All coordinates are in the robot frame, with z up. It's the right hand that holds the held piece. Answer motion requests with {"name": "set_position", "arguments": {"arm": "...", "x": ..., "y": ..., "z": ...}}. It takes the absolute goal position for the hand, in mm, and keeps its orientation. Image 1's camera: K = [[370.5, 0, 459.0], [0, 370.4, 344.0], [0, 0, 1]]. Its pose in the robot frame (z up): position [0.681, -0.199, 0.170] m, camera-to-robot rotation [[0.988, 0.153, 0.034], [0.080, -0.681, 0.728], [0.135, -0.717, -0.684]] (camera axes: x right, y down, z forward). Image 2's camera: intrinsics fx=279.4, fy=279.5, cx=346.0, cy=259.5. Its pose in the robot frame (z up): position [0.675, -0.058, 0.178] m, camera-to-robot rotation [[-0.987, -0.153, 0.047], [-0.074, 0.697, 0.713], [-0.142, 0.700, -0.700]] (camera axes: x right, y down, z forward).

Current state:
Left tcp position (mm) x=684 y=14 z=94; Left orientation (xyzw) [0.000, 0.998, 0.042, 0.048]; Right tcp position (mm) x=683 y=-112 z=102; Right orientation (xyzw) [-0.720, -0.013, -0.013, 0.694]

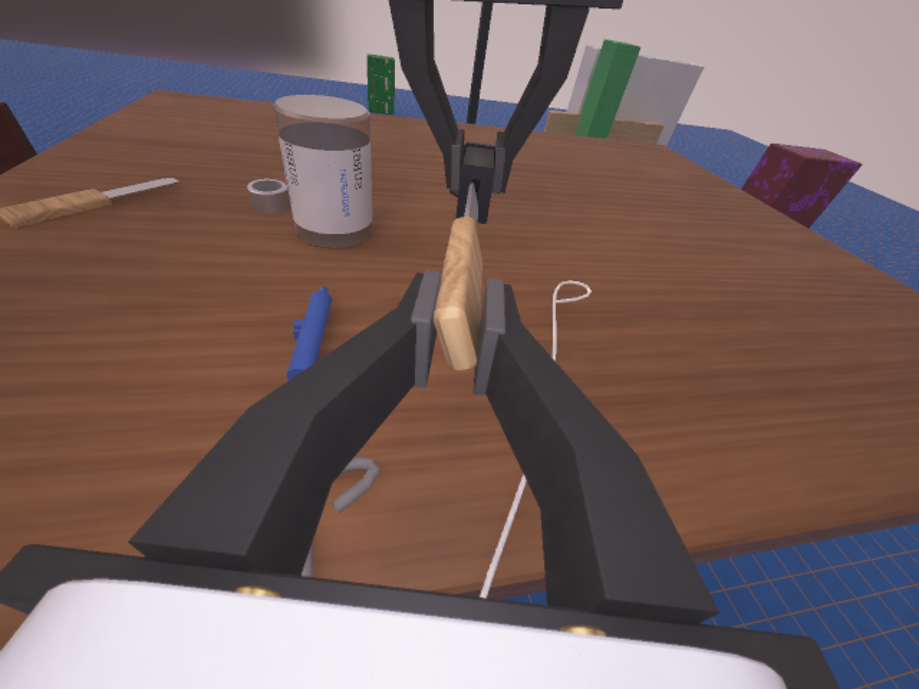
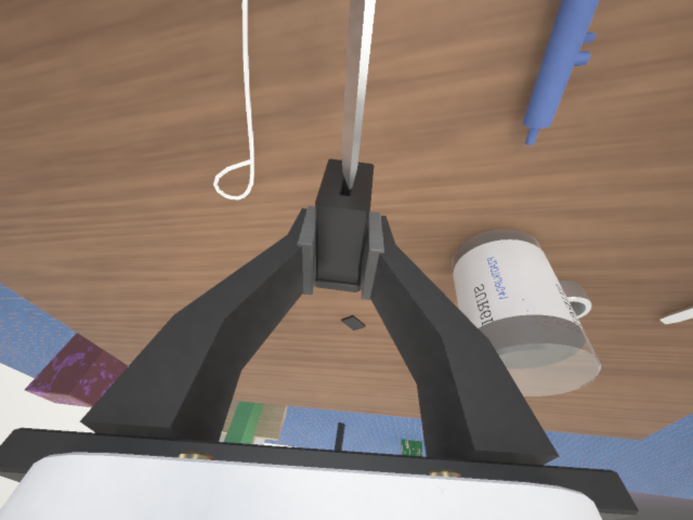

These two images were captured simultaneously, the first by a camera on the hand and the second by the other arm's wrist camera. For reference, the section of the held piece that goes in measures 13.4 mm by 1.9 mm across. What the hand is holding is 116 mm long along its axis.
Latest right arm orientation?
[-0.720, -0.013, -0.013, 0.694]
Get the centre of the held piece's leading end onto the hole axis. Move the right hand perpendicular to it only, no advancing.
{"name": "set_position", "arguments": {"arm": "right", "x": 683, "y": -112, "z": 100}}
